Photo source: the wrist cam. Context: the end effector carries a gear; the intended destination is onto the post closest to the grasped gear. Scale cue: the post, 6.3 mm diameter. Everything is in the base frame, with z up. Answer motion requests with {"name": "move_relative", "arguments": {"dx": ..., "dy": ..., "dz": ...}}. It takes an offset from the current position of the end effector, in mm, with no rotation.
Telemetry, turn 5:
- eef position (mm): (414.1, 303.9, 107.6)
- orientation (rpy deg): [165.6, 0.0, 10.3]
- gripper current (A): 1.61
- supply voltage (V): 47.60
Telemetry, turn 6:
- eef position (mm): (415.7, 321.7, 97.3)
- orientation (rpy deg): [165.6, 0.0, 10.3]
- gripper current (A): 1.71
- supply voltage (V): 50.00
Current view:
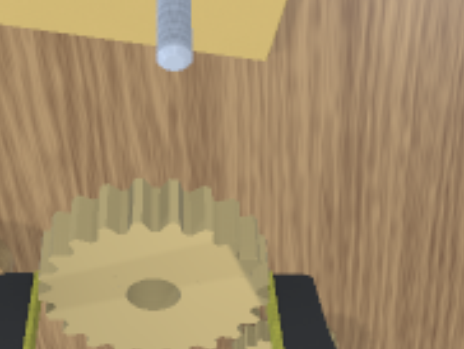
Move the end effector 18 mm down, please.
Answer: {"name": "move_relative", "arguments": {"dx": 0.0, "dy": 0.0, "dz": -18.0}}
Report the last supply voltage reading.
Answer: 50.00 V
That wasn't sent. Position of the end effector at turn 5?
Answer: (414.1, 303.9, 107.6)
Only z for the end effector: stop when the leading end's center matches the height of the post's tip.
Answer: {"name": "move_relative", "arguments": {"dx": 0.0, "dy": 0.0, "dz": -40.6}}
